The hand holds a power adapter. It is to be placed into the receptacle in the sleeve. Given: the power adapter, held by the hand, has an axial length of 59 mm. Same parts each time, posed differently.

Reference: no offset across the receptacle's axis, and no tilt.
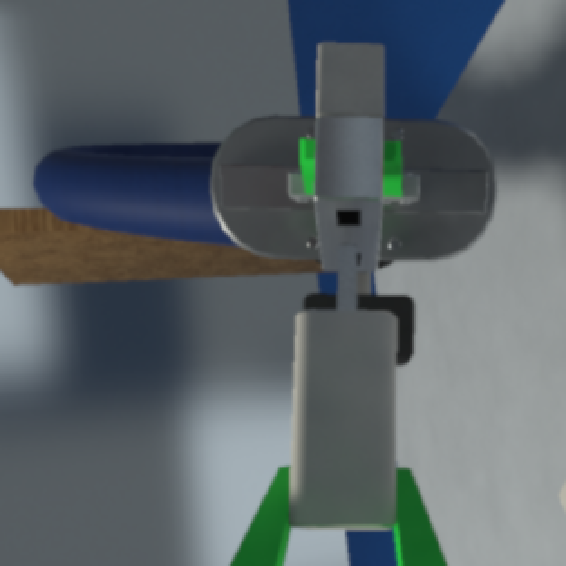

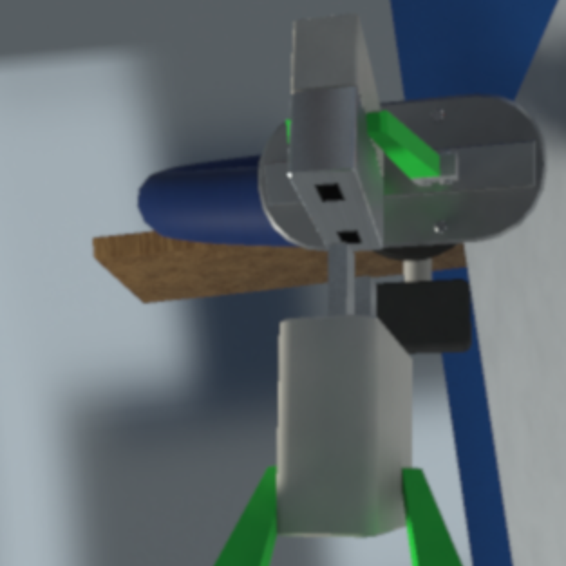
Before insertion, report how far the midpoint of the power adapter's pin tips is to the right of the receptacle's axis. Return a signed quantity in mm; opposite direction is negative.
+3.4
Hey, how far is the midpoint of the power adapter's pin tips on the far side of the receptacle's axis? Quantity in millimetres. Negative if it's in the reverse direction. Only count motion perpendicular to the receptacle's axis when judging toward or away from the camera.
-0.7
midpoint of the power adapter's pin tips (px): [354, 264]
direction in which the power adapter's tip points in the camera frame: [0.00, -0.99, 0.13]

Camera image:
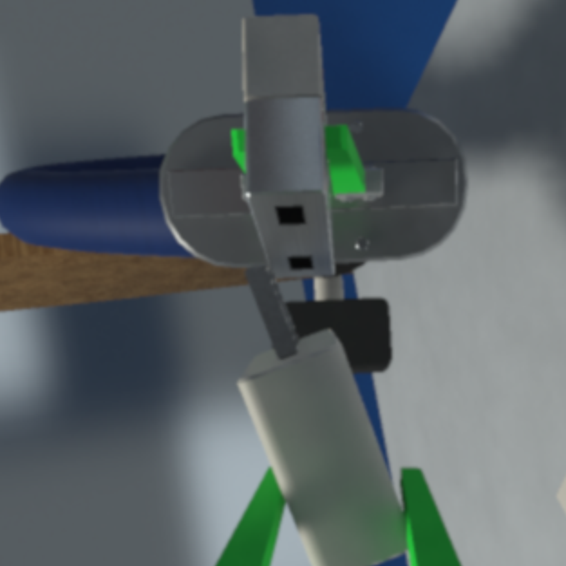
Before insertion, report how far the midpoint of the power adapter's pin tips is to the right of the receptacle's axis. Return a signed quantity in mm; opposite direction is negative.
-7.8
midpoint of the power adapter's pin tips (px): [258, 268]
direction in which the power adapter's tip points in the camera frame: [-0.34, -0.92, -0.20]

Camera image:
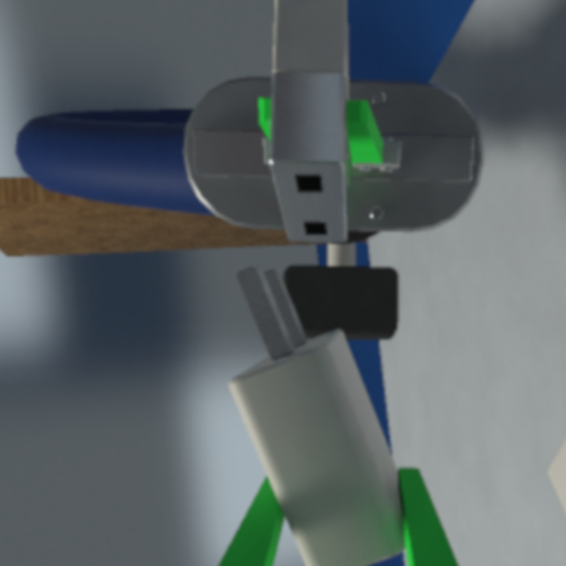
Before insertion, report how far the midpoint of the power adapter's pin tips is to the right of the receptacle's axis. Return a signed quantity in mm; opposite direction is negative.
-11.0
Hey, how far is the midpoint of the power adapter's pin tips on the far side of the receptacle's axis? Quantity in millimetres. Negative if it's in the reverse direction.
-5.1
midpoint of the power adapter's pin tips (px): [258, 270]
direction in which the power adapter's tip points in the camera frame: [-0.36, -0.92, -0.16]

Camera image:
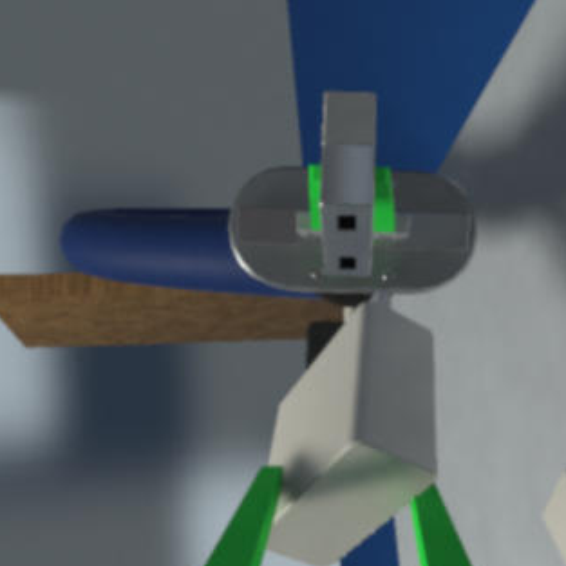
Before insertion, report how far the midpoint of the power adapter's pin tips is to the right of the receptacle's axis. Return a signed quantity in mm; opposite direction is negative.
+3.2
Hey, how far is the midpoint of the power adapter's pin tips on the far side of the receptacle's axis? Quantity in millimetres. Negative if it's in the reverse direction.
-6.6
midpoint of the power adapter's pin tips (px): [356, 326]
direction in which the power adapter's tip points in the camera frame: [0.04, -0.74, 0.68]
